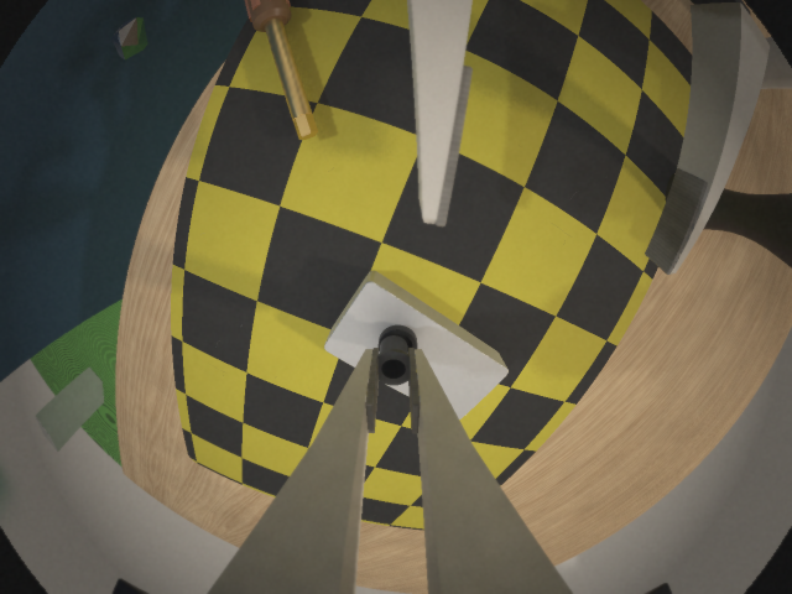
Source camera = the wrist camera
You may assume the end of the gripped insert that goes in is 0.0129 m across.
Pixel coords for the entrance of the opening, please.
x=397, y=347

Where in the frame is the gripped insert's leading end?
x=393, y=347

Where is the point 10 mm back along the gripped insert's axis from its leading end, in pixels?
x=393, y=359

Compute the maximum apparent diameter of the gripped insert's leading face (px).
28 px

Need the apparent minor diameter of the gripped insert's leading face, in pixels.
23 px

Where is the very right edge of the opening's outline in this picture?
x=412, y=347

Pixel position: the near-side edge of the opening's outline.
x=398, y=334

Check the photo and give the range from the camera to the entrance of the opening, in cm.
13.5 cm

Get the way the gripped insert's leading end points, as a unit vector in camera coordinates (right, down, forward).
[0.00, -0.36, 0.93]

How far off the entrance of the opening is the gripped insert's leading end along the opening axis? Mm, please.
1.9 mm

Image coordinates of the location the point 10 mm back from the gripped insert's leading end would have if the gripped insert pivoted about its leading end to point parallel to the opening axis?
x=393, y=359

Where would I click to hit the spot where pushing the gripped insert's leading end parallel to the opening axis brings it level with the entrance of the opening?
x=393, y=345

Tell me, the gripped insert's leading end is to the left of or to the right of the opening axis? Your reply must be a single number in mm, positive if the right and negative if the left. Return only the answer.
-1.9

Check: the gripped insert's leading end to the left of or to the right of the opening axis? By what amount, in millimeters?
Left, 1.9 mm

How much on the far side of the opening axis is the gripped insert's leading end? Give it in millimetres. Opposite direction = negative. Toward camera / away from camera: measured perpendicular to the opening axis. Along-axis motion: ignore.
-1.0

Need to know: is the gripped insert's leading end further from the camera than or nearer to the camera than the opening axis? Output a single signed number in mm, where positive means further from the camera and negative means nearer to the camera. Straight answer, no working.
-1.0

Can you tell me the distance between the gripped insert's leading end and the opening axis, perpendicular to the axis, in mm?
2.2 mm
